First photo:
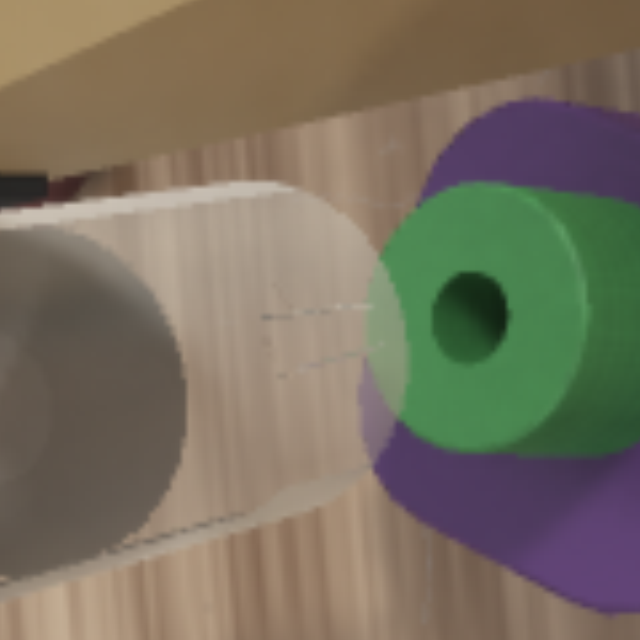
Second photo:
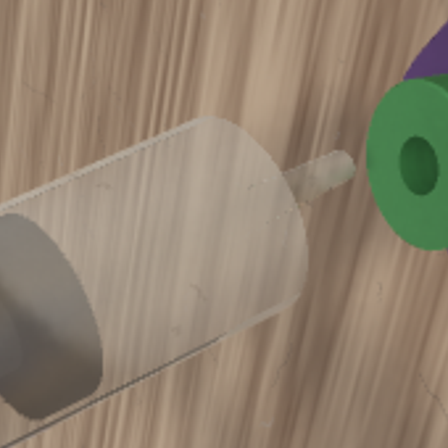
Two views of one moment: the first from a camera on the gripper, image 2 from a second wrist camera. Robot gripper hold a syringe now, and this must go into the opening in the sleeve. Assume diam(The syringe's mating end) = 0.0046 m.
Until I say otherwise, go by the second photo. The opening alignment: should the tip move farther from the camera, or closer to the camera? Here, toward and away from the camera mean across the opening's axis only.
closer
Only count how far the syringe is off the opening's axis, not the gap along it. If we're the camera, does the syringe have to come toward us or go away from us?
toward us
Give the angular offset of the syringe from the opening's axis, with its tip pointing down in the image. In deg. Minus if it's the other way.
-13
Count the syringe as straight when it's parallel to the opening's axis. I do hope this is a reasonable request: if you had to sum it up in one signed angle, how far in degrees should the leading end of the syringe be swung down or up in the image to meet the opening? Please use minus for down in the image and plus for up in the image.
-13°
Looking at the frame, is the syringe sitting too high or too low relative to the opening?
Too high
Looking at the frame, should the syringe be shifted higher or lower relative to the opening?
Lower
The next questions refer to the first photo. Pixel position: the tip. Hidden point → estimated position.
(365, 326)
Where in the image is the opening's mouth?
(469, 317)
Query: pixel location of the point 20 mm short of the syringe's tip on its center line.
(223, 356)
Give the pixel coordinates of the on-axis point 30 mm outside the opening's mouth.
(200, 296)
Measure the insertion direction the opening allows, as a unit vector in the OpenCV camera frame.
[0.76, 0.00, 0.65]
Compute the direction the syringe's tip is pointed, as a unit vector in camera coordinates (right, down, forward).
[0.64, -0.15, 0.76]
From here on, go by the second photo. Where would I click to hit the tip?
(344, 164)
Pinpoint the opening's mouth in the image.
(418, 166)
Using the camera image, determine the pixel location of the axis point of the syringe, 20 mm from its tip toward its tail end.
(207, 228)
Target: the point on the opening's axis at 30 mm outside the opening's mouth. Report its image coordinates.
(194, 206)
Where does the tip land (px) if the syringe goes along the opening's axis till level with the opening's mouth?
(398, 154)
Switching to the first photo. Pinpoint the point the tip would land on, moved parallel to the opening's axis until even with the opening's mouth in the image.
(430, 331)
